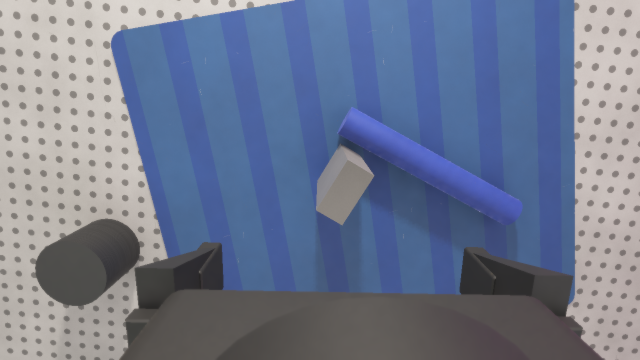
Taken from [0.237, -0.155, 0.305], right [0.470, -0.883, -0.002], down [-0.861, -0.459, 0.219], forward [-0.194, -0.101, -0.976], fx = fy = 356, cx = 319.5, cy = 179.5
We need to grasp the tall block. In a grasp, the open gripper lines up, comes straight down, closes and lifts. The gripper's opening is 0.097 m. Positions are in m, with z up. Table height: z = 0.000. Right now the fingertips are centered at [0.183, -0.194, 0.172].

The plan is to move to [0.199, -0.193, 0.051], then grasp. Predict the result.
It's held firmly, and lifts cleanly.

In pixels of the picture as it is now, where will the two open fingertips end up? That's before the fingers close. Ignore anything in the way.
[274, 171] and [407, 173]

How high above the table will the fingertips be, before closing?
0.051 m
